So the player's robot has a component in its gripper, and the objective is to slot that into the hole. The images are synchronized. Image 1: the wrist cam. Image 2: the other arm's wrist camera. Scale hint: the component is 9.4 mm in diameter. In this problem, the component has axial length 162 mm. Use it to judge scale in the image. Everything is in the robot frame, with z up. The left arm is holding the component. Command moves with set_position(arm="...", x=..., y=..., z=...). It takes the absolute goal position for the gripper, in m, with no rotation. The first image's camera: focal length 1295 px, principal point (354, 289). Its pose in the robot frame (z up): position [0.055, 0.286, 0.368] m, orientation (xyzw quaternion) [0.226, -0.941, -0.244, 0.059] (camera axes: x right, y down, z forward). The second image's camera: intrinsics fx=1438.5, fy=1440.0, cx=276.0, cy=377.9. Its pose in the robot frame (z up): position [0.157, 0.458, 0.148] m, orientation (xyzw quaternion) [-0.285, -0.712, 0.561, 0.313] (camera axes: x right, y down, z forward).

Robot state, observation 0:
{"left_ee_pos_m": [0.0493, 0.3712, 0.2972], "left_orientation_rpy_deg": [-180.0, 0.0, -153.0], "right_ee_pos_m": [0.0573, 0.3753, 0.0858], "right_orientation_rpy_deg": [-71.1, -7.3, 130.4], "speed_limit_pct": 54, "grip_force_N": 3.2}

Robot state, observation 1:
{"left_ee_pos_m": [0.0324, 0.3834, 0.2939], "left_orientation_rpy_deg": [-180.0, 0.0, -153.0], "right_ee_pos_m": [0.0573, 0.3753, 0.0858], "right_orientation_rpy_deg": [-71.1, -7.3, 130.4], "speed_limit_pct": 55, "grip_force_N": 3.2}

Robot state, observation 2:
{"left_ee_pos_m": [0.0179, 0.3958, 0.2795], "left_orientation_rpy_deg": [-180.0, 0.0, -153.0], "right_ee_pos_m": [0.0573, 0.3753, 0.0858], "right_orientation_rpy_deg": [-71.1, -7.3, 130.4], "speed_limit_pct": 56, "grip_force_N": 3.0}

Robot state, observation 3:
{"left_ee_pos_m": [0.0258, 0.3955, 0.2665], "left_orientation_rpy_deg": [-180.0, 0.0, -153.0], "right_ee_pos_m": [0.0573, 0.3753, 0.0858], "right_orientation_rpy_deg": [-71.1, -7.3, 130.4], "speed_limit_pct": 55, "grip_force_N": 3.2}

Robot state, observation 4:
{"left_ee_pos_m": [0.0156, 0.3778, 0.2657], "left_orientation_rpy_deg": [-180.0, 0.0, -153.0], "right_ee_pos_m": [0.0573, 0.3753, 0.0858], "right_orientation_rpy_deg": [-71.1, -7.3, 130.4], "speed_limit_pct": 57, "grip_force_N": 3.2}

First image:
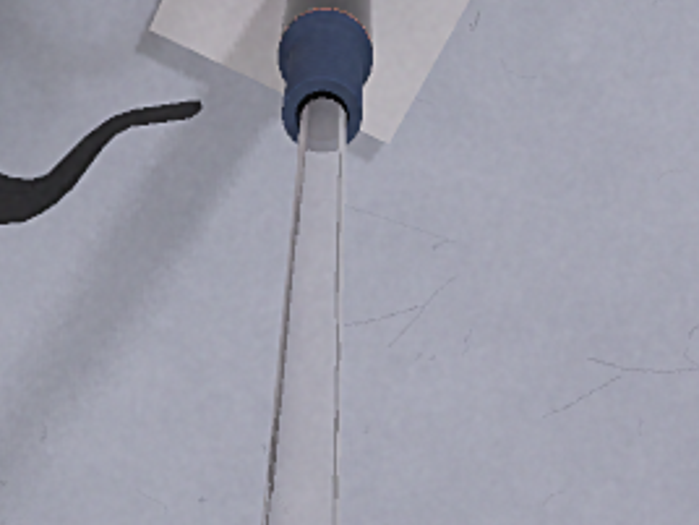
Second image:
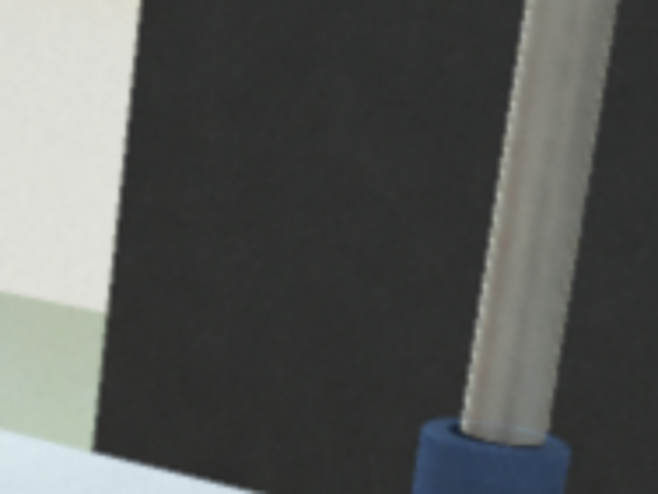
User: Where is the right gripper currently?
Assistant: [0.0573, 0.3753, 0.0858]
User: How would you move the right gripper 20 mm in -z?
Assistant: set_position(arm="right", x=0.0573, y=0.3753, z=0.0658)
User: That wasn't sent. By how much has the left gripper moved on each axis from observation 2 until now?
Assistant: [-0.0023, -0.0180, -0.0138]
